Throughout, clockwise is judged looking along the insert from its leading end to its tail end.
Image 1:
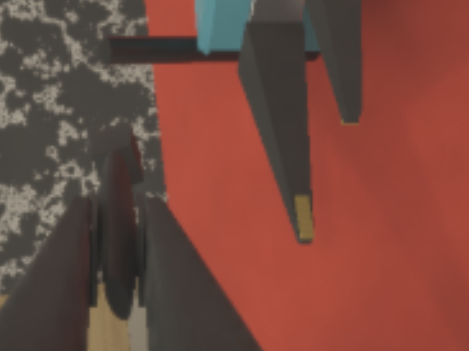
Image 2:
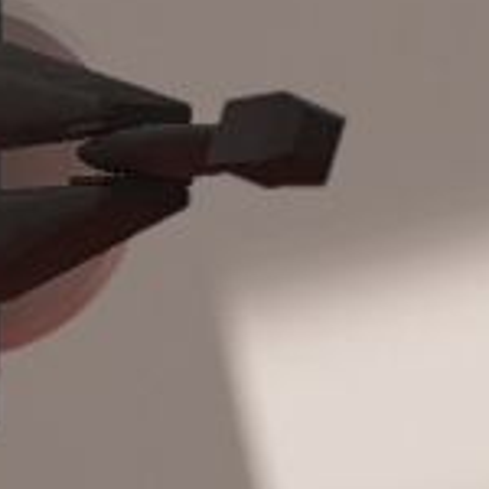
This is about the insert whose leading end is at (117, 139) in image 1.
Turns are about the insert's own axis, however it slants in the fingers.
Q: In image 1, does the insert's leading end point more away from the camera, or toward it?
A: away

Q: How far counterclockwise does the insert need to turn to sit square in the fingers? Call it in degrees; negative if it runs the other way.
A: +18.3
